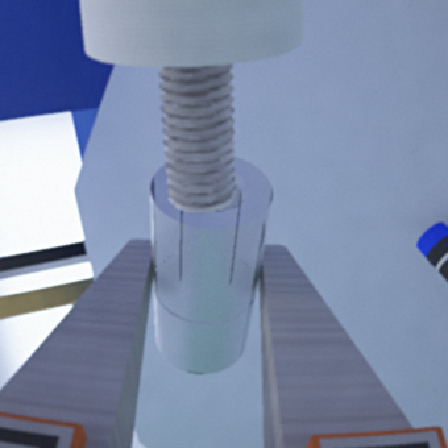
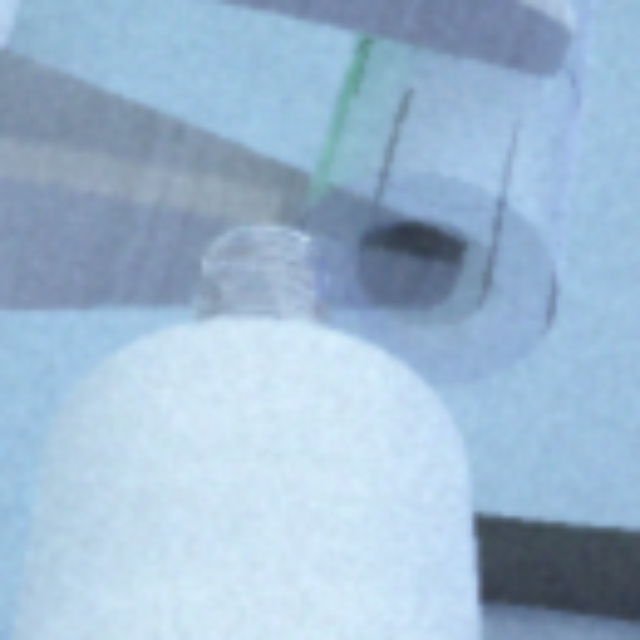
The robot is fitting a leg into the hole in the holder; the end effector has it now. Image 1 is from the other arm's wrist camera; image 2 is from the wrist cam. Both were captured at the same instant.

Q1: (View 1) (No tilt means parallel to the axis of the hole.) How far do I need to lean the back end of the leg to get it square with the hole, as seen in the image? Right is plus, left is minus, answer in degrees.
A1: 5°

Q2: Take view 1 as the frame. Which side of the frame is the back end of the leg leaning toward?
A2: Left

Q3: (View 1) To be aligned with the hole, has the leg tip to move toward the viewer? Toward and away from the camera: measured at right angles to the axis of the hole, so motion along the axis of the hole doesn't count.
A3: No

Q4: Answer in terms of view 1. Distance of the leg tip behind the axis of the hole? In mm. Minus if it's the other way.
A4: -12

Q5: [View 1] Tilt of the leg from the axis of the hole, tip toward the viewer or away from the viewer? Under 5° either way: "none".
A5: Toward

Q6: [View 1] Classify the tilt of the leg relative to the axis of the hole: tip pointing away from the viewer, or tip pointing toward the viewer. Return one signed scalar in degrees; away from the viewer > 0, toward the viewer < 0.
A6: -9

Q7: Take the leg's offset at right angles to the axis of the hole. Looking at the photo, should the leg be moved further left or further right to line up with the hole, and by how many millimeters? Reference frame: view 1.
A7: Further right, 1 mm

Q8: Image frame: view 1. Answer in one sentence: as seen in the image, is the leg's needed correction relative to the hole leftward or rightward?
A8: Its needed correction is rightward.
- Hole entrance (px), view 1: (211, 187)
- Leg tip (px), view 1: (201, 196)
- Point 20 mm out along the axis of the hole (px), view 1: (218, 83)
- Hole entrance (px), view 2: (421, 284)
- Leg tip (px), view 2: (262, 276)
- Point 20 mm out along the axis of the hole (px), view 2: (380, 458)
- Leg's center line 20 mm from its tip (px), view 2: (255, 455)
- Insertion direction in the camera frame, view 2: [0.21, -0.72, 0.67]
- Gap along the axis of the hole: 8 mm
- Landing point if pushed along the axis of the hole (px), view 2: (282, 216)
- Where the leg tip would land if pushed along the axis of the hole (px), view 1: (199, 234)
